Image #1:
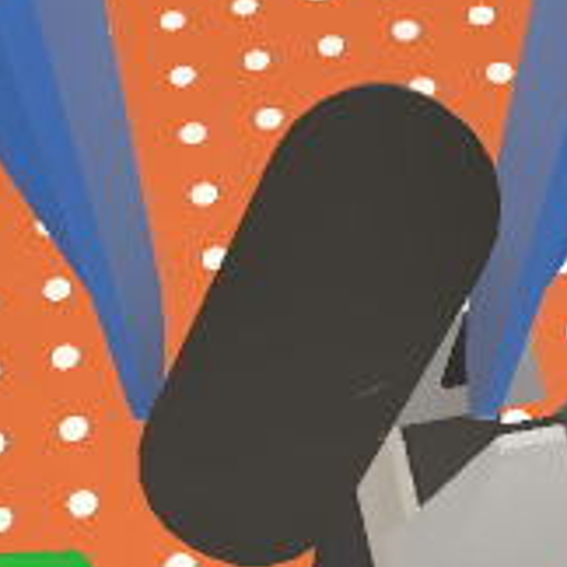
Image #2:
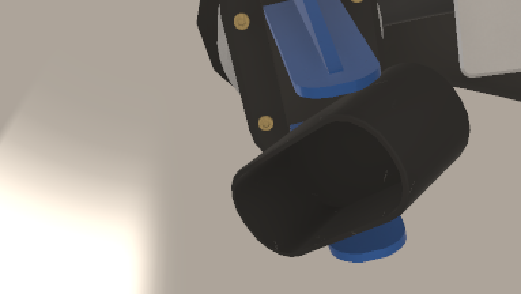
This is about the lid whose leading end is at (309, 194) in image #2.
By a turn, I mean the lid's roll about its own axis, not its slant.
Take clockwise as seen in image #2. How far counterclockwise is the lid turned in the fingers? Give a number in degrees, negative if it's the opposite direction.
27

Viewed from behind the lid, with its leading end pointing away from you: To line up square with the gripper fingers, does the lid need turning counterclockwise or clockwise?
Counterclockwise

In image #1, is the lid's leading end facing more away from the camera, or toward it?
Away

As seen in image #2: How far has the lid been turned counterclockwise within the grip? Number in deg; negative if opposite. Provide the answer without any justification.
27

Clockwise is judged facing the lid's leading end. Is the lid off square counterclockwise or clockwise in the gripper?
Counterclockwise
